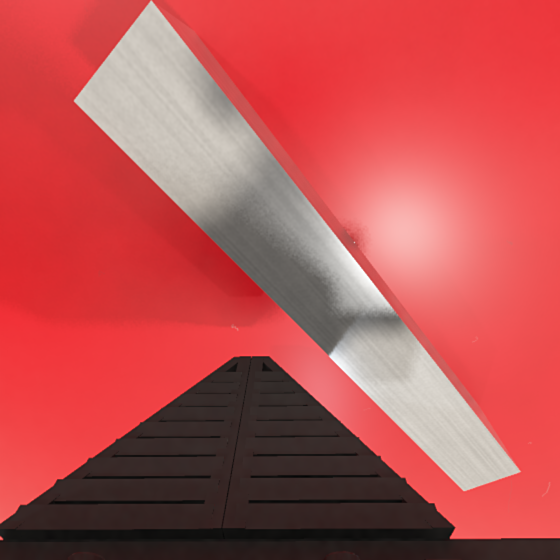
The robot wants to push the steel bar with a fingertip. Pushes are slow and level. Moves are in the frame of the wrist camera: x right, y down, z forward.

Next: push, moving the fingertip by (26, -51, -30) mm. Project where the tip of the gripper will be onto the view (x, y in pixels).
(365, 153)

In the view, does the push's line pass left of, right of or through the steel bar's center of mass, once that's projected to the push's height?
Left of it

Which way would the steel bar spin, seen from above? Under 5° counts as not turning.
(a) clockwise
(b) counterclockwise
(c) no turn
a

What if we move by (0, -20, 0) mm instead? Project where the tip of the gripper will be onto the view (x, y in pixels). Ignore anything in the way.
(252, 297)
